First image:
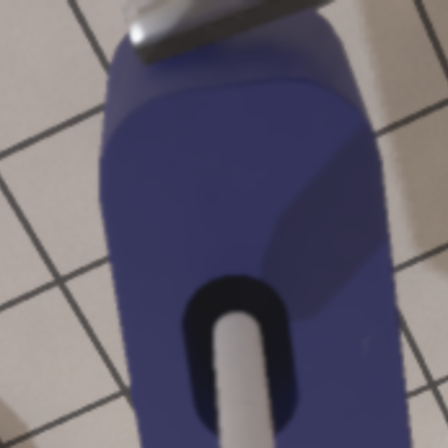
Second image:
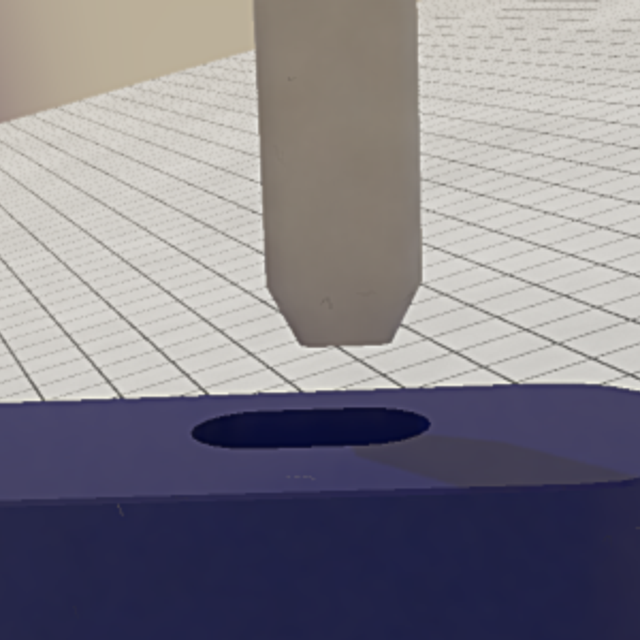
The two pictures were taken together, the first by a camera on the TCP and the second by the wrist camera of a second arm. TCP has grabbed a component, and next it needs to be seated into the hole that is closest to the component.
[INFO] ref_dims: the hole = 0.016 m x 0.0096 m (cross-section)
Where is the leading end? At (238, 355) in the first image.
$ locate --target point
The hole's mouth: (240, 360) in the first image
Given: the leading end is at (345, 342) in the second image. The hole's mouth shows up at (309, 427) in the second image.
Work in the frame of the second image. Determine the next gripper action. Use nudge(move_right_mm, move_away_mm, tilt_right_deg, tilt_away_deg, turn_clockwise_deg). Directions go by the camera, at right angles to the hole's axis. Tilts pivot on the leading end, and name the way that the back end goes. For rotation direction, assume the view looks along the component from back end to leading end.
nudge(-2.6, 0.1, 0, 0, -3)
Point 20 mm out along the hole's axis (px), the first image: (248, 444)
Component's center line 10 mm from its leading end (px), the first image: (242, 396)
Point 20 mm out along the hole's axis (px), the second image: (297, 125)
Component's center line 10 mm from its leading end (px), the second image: (340, 190)
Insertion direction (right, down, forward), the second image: [0.07, 0.95, 0.30]
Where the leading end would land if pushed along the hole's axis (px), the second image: (348, 426)
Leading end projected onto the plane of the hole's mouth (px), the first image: (236, 333)
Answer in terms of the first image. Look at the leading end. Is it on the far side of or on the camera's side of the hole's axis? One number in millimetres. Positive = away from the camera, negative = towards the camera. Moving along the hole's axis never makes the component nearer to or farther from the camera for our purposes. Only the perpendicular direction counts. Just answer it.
-2.6
